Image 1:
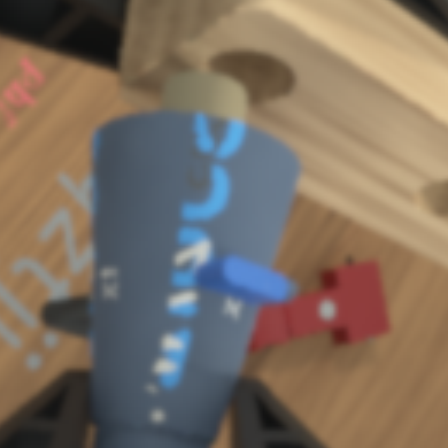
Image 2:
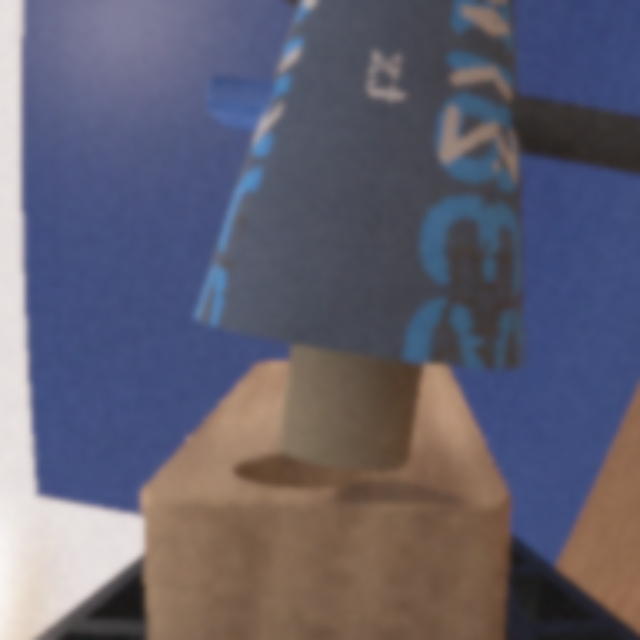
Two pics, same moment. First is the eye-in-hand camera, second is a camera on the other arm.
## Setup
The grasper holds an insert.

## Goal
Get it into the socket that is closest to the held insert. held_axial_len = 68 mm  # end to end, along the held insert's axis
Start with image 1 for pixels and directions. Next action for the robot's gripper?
Tilt the insert's back end 3.4° right and 7.3° closer to the camera, pivoting on its tip. Shift the insert 5.1 mm right. Then slide it straight in.
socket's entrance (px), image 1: (246, 78)
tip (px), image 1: (206, 89)
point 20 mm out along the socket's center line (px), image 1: (237, 218)
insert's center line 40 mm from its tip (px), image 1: (158, 402)
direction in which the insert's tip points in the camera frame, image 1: [0.15, -0.93, 0.33]
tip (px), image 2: (342, 455)
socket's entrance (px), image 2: (306, 469)
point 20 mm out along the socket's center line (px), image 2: (306, 231)
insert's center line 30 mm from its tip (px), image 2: (397, 84)
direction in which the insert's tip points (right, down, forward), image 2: [-0.14, 0.98, 0.12]
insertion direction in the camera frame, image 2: [-0.01, 0.99, 0.15]
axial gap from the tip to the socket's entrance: 2.2 mm
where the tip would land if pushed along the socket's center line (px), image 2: (342, 481)
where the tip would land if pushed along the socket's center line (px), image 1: (207, 75)
